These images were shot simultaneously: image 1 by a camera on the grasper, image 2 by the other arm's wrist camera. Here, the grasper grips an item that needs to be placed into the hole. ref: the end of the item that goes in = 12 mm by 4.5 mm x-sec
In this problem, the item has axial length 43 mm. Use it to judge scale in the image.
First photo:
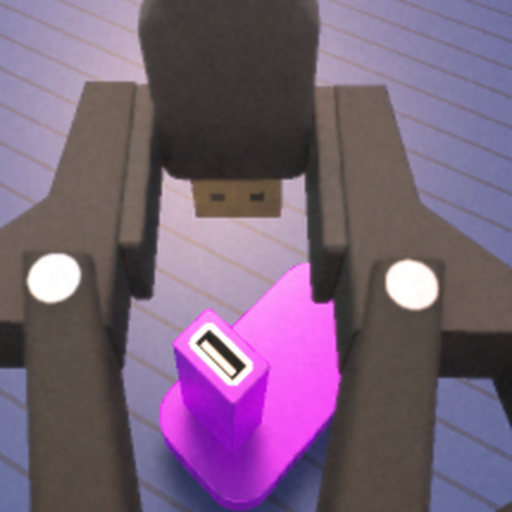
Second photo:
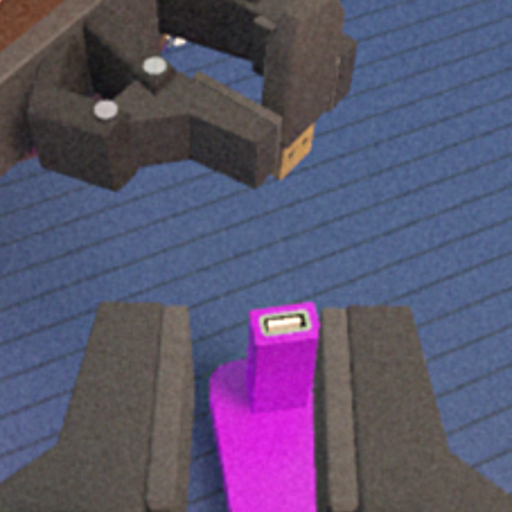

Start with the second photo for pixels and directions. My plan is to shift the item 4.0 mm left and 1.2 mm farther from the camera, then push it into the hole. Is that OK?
Not yet. That move goes the wrong way. Turn the item 43° clockwise, as seen from its upper end. Shift the item 4.0 mm right and 1.2 mm farther from the camera. Then push it straight in.
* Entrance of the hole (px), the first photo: [220, 354]
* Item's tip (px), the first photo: [238, 204]
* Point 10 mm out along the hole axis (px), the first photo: [220, 338]
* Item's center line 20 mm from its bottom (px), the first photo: [233, 118]
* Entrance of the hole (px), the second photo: [285, 322]
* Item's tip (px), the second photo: [287, 160]
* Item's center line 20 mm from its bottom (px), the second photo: [297, 93]
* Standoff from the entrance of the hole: 71.9 mm
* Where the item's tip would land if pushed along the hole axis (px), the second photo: [271, 324]
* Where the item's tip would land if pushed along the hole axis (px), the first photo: [234, 366]
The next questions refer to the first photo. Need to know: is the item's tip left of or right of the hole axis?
Right
